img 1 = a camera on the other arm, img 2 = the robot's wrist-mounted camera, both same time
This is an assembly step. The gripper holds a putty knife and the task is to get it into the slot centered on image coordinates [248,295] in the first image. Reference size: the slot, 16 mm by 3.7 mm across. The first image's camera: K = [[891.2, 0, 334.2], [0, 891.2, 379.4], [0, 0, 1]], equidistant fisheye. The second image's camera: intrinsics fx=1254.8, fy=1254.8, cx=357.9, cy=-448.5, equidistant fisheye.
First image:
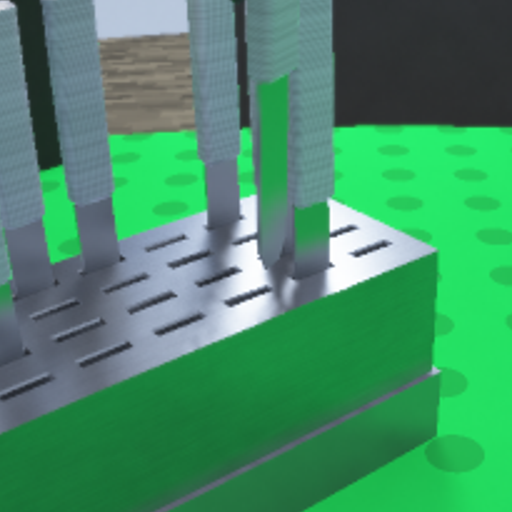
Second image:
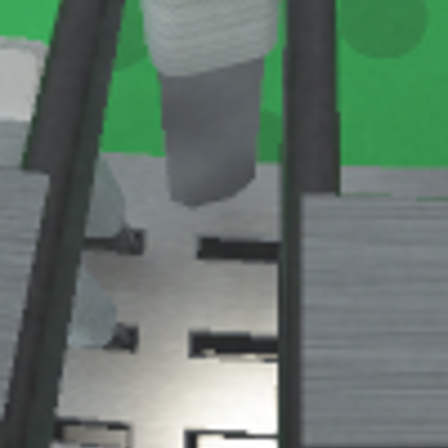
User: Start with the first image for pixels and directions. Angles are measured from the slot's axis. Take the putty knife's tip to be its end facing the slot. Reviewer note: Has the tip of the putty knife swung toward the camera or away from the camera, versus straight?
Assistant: The tip has swung 7° away from the camera.
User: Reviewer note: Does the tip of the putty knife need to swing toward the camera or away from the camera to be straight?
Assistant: The tip needs to swing 7° toward the camera.
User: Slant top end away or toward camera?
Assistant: away
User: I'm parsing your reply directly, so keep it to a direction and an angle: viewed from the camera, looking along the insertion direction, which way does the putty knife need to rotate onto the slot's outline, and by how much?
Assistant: clockwise 20°
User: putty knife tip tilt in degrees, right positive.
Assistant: -2
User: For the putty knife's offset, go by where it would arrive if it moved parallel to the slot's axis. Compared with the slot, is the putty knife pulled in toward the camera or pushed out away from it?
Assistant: Pulled in
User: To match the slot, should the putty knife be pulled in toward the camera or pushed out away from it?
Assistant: Pushed out
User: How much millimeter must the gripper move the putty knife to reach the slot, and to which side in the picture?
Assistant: 8 mm to the left
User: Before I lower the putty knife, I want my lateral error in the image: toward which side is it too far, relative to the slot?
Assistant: The right.
